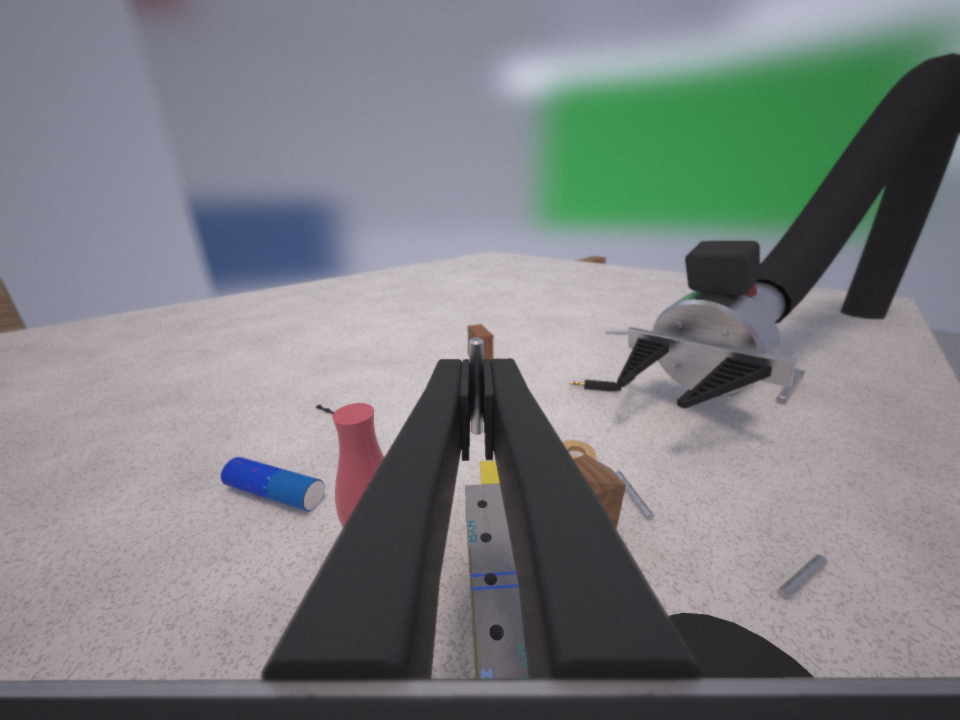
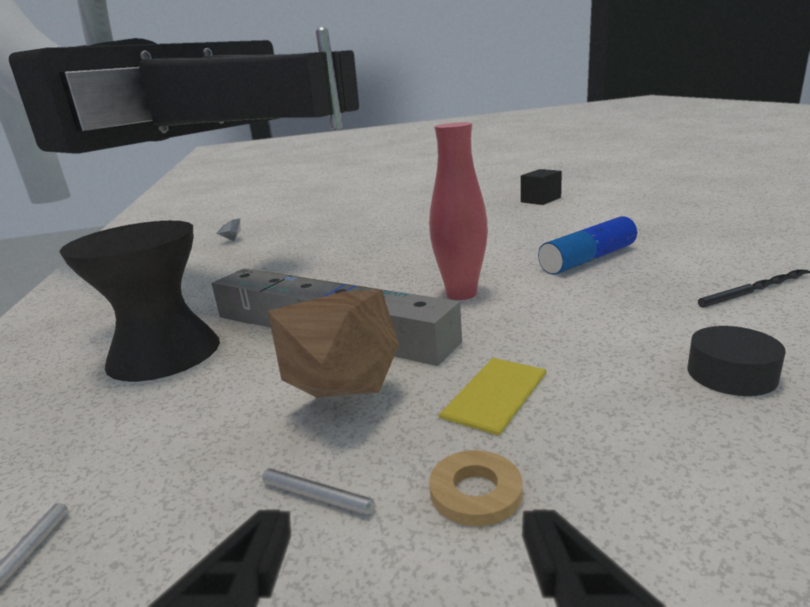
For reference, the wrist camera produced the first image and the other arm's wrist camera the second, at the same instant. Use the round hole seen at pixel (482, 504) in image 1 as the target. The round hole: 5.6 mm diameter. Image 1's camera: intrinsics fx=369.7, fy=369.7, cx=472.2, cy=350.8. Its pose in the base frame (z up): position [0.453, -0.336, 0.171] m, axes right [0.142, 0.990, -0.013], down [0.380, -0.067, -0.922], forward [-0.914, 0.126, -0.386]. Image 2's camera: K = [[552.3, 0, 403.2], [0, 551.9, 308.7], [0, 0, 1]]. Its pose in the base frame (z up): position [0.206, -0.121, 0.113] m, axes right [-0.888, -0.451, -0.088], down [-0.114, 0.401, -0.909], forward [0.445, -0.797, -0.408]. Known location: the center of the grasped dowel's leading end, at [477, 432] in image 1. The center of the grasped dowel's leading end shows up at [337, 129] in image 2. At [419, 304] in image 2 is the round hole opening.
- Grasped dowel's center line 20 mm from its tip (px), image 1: [476, 385]
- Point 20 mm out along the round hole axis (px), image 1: [482, 474]
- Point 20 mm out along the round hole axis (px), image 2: [416, 259]
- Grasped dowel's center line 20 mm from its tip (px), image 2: [328, 76]
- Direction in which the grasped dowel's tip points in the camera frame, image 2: [0.11, 0.91, 0.39]
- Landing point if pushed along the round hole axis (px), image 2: [358, 289]
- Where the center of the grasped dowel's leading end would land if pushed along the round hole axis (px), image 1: [478, 566]
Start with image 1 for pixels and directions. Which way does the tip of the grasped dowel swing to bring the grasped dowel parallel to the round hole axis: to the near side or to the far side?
Near side
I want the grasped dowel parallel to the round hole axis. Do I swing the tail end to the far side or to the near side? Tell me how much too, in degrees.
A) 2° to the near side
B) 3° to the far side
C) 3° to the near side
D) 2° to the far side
D
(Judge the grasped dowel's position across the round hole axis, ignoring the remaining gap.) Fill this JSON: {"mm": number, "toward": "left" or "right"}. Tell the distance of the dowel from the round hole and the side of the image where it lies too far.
{"mm": 2.0, "toward": "left"}
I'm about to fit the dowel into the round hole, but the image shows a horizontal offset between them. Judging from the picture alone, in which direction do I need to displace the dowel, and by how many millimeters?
Right, 2.0 mm.
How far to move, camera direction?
36.0 mm away from the camera.
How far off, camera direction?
36.0 mm too close to the camera.
